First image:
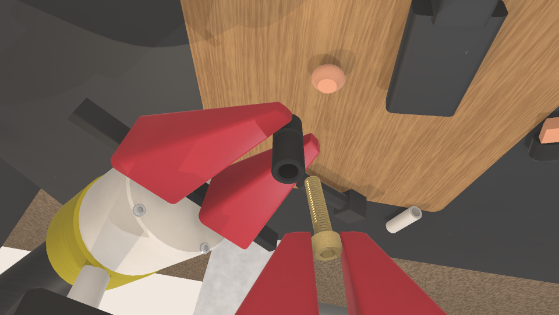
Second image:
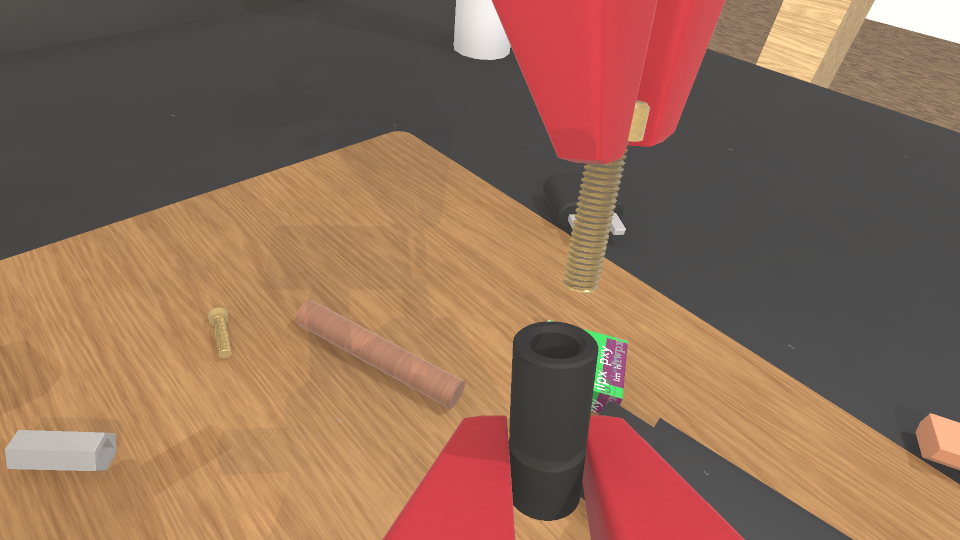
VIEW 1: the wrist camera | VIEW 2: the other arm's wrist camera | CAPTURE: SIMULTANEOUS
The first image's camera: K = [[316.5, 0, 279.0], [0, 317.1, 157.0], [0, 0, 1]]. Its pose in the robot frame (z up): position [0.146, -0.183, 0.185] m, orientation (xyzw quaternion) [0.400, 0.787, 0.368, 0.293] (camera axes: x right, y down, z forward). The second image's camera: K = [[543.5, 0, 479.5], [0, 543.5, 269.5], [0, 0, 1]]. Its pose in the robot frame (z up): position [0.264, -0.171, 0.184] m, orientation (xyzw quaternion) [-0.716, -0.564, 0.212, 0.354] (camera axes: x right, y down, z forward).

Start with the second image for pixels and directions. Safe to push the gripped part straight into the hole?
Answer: No. Tilt the gripped part's tail end 5° left and 4° closer to the camera, pivoting on its tip. Shift the gripped part 2.5 mm left and 6.9 mm closer to the camera. Then guide it straight in.
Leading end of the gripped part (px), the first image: (312, 181)
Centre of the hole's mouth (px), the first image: (288, 172)
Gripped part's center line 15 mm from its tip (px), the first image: (321, 222)
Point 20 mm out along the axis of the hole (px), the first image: (289, 223)
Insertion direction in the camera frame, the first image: [0.01, -0.66, 0.75]
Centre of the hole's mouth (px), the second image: (555, 341)
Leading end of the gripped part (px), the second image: (579, 286)
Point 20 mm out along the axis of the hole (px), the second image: (567, 191)
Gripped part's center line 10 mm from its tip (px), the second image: (593, 215)
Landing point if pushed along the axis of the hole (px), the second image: (576, 317)
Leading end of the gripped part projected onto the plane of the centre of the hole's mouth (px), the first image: (311, 170)
